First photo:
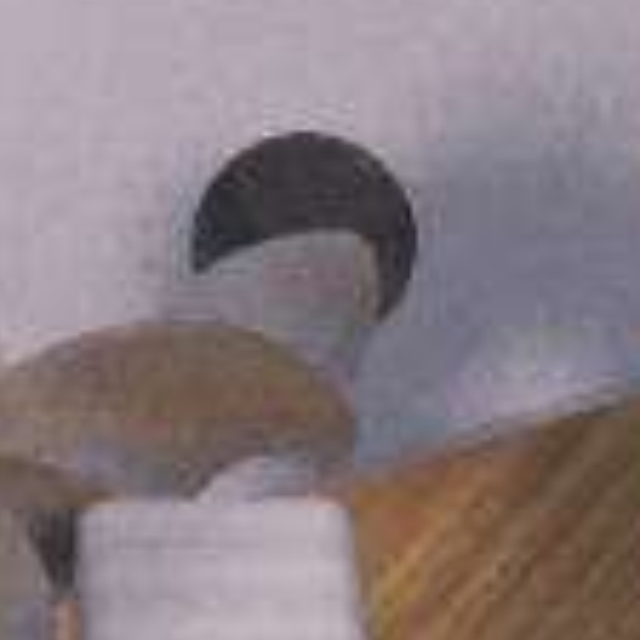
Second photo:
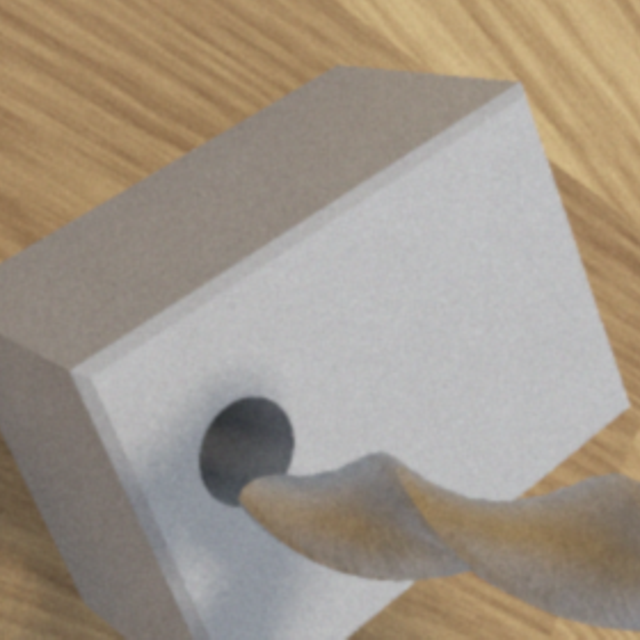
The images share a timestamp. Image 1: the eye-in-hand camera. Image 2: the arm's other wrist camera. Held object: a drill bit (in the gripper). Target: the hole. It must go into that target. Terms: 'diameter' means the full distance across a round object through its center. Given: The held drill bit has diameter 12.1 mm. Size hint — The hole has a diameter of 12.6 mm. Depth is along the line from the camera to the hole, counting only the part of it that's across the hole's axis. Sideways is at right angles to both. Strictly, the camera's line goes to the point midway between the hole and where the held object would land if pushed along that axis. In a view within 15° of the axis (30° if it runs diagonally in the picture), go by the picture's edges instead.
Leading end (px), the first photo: (316,340)
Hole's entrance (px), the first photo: (302,245)
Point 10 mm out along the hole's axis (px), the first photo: (294,284)
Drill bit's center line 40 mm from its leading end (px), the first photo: (88,491)
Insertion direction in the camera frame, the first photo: [0.17, -0.36, 0.92]
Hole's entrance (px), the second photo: (247,451)
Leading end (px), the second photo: (286,500)
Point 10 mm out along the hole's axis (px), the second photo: (296,477)
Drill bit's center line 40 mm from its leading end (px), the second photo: (566,543)
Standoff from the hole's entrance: 11.8 mm
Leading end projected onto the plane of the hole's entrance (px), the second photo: (228,469)
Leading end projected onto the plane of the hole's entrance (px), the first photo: (325,291)

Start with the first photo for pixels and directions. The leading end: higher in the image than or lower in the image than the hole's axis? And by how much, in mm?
Lower, 2.5 mm

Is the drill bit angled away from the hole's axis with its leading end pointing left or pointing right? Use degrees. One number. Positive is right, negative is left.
11

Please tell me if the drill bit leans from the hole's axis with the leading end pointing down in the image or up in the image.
Down
